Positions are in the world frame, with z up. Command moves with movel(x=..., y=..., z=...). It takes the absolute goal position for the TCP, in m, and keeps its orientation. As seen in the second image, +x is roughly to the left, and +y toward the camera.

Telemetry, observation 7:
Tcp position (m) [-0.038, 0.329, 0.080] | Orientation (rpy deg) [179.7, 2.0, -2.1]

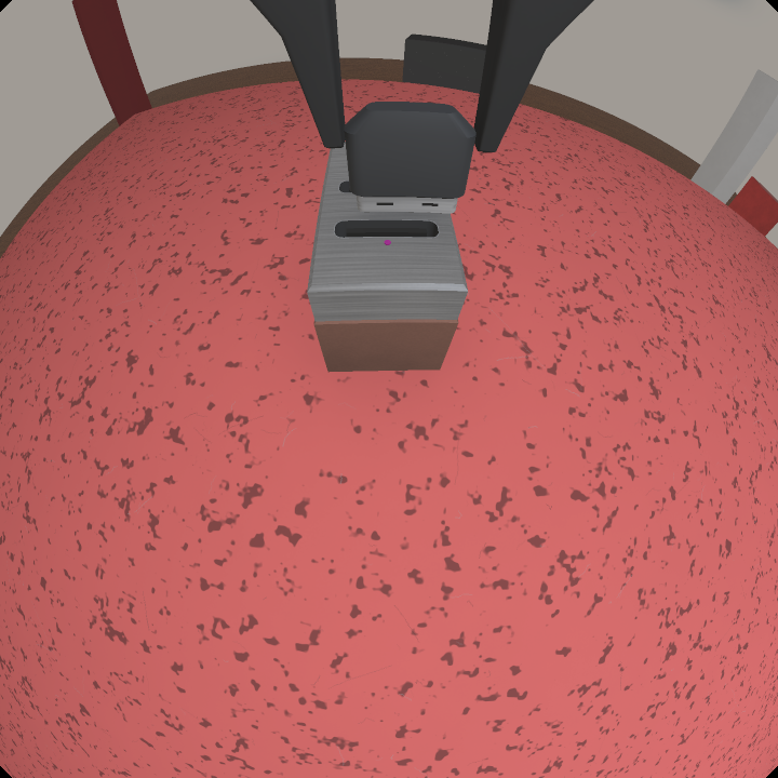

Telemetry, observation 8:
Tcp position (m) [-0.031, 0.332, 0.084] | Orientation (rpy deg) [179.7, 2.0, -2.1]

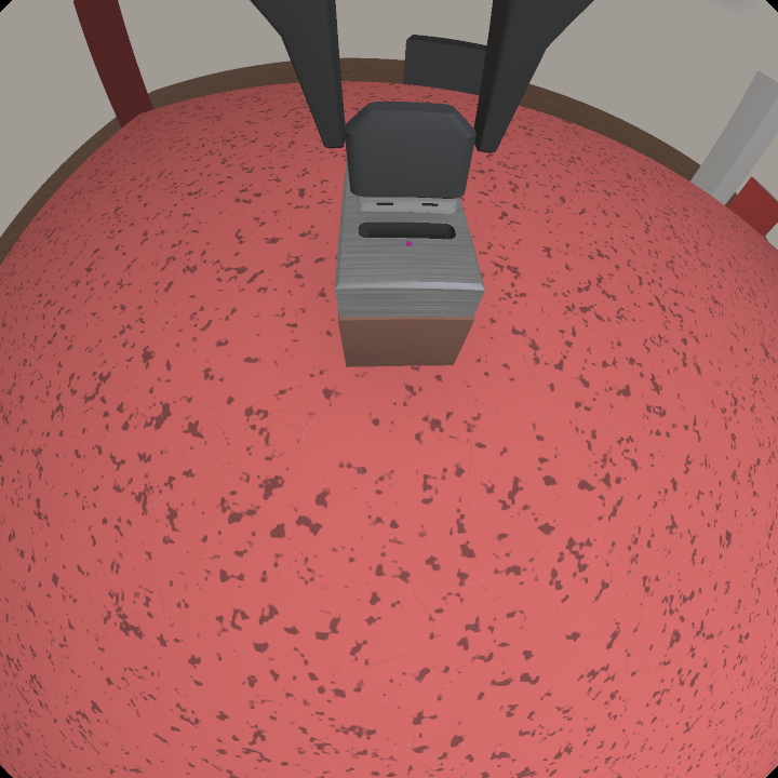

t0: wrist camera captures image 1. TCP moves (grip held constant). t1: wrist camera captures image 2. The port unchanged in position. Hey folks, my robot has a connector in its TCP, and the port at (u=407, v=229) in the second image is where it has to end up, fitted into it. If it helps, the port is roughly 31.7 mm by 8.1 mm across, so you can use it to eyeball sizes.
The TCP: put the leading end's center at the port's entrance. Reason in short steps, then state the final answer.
Now at [-0.031, 0.332, 0.084]
Move by [0.000, 0.005, -0.007]
x: -0.031 + 0.000 = -0.031
y: 0.332 + 0.005 = 0.337
z: 0.084 - 0.007 = 0.077
Answer: movel(x=-0.031, y=0.337, z=0.077)
